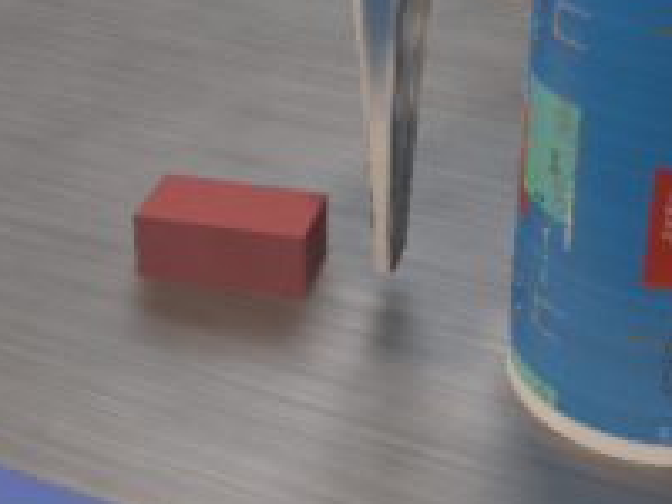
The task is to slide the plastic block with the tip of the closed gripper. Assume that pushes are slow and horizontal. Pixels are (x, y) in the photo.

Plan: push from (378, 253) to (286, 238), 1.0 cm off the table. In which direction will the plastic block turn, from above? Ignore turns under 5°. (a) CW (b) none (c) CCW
b
